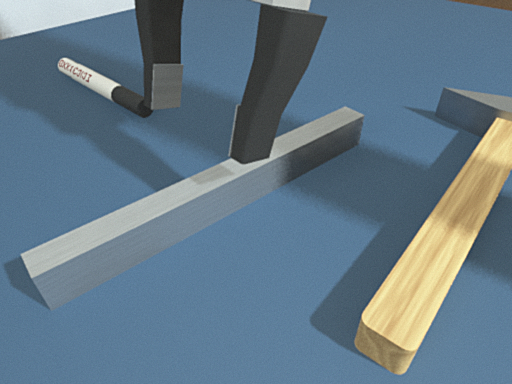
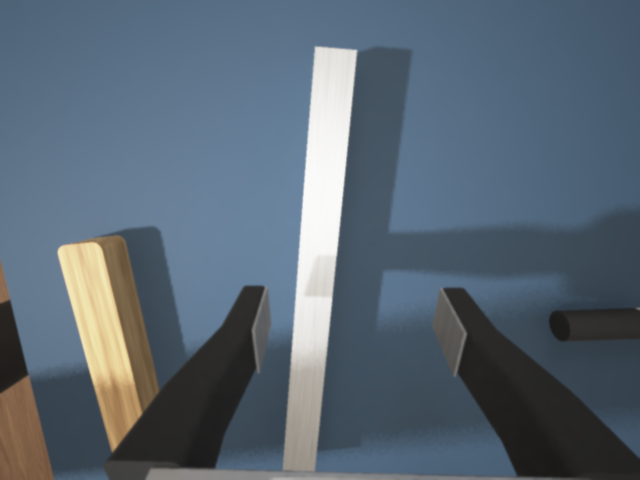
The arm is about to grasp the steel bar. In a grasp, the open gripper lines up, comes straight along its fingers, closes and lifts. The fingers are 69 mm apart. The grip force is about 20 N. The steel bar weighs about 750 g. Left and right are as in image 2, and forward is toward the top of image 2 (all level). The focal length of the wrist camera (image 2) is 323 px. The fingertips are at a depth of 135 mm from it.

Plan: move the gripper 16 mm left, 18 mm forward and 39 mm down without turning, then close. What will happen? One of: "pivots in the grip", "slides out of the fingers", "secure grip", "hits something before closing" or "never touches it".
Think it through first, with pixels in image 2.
Open fingertips: (252, 244) and (383, 245)
Their height above the table: 8 mm
Way in: clear.
The fingers overlap it by 20 mm from their tips.
Width at the pads: 19 mm
Once gripped, the pads press on it about 5° from head-on.
Weight: about 750 g
Center of mass: (315, 289)
The pads can hold that.
Answer: secure grip
